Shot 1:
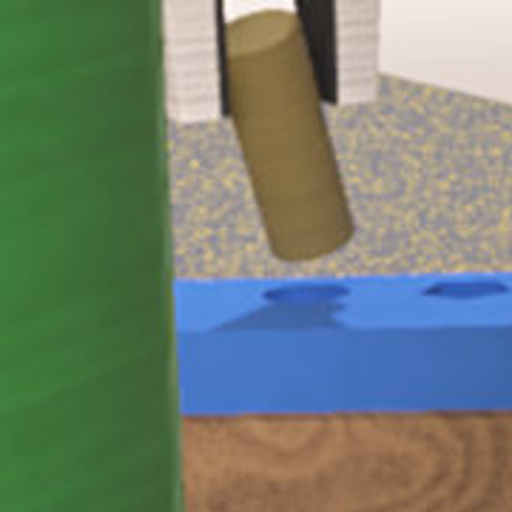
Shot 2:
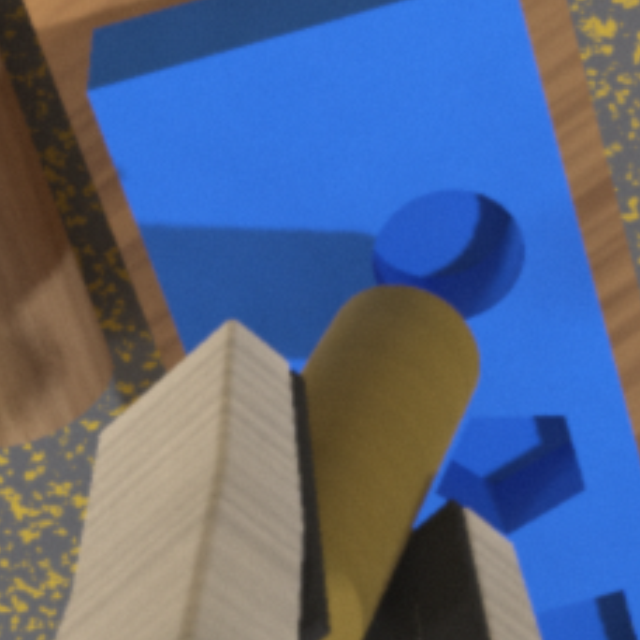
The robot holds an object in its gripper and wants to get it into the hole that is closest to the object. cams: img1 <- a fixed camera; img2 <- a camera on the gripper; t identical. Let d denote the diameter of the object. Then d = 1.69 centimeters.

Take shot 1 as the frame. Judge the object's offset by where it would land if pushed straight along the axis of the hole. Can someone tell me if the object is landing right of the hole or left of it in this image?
It's landing right of it.
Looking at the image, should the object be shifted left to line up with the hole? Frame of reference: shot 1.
Yes
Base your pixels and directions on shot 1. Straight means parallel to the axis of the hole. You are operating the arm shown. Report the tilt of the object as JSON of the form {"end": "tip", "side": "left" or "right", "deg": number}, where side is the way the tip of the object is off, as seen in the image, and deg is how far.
{"end": "tip", "side": "right", "deg": 12.1}
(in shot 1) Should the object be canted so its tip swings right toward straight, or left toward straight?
Left
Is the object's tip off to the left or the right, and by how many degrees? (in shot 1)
The right, 12.1°
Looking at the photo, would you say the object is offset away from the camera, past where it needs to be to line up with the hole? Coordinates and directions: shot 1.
No
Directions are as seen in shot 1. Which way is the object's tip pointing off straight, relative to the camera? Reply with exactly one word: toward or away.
away
